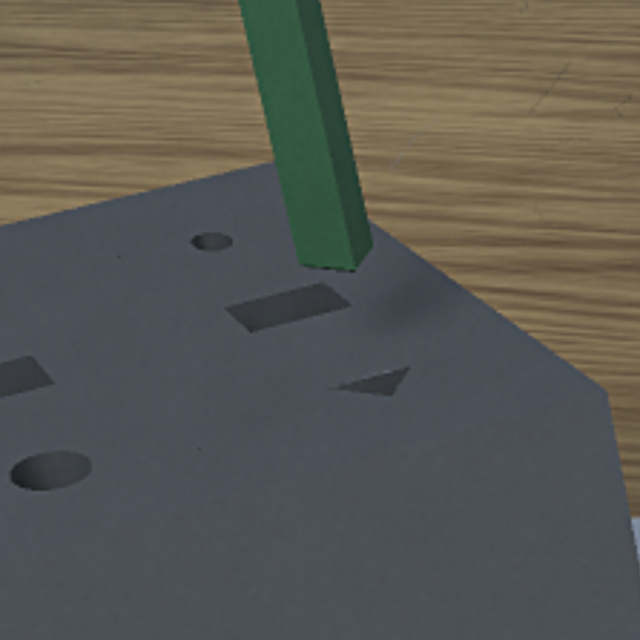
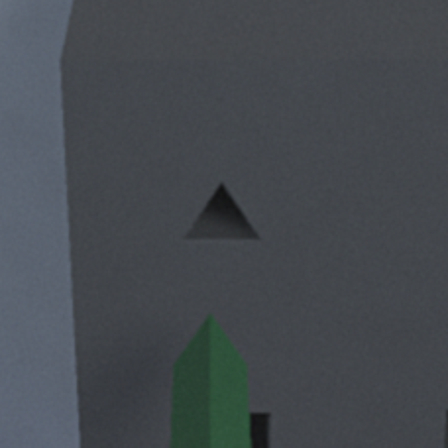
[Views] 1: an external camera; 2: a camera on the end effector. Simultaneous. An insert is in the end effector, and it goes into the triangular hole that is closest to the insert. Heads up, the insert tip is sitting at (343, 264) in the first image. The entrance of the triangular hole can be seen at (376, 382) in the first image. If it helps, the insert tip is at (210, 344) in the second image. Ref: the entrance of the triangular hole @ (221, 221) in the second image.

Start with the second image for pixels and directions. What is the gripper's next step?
Shift the insert 1.2 mm right and 7.6 mm towards the camera. Then push it straight in.
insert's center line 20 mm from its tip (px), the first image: (296, 54)
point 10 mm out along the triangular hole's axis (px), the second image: (222, 283)
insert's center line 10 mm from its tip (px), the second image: (210, 420)
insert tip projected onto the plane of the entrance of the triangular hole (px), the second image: (210, 282)
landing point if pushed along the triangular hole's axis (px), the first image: (364, 359)

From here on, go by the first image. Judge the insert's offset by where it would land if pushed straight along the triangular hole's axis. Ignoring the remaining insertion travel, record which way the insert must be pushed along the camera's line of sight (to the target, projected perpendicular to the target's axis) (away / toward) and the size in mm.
Toward, 7.7 mm

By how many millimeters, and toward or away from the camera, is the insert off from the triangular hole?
7.7 mm away from the camera.
